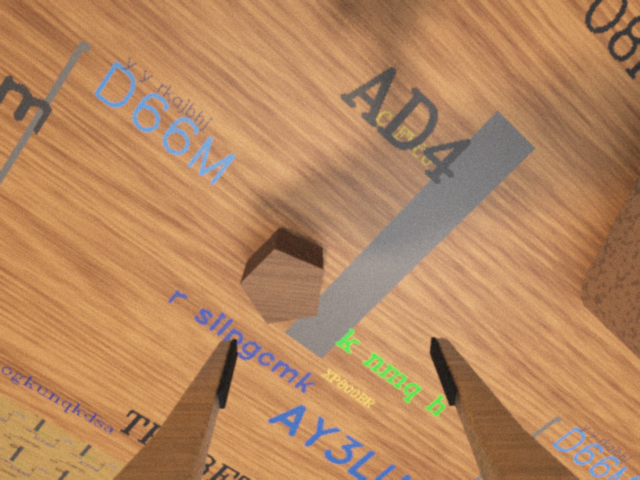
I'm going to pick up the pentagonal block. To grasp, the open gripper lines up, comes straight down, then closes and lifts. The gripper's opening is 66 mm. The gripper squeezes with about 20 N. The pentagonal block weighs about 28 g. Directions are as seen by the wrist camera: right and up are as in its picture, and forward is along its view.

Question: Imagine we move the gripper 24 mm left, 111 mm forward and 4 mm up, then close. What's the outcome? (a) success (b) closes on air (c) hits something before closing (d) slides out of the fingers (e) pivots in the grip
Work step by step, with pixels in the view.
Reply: Open fingertips: (229, 297) and (344, 296)
Their height above the table: 27 mm
Way in: clear.
The fingers overlap it by 4 mm from their tips.
Width at the pads: 40 mm
Once gripped, the pads press on it about 20° from head-on.
Weight: about 28 g
Center of mass: (285, 276), 7 mm horizontally from the middle of where it's gripped
The pads can hold that.
Answer: a
